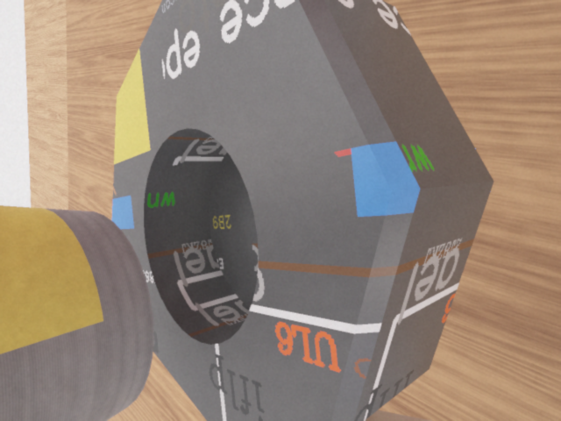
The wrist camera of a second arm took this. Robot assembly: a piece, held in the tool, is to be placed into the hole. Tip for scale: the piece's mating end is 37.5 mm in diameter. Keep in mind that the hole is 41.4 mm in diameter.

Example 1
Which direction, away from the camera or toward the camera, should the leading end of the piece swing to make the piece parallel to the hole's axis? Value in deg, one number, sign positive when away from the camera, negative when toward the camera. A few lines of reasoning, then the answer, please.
If it were straight, the piece would be seen about 74° from end-on
It's seen about 64° from end-on
Its tail end leans 74 - 64 = 10° toward the camera, so its leading end points away from the camera
=> -10
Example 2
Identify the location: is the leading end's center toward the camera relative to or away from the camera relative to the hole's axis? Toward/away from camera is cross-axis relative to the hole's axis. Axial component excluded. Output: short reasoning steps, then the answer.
Leading end at (93, 309), hole at (189, 237)
Gap along the axis ≈ 15.3 mm
Pushed straight in, it lands at (168, 291)
Its miss has a component of 30.4 px away from the camera
Scale that way ≈ 2.31 px/mm
Offset = 30.4 / 2.31 = 13.2 mm
=> Away
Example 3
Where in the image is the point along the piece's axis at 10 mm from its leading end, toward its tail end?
(35, 324)
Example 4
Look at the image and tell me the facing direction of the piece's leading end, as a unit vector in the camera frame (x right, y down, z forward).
[0.59, -0.05, 0.80]
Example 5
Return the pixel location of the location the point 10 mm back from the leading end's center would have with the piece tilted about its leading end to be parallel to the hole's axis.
(32, 324)
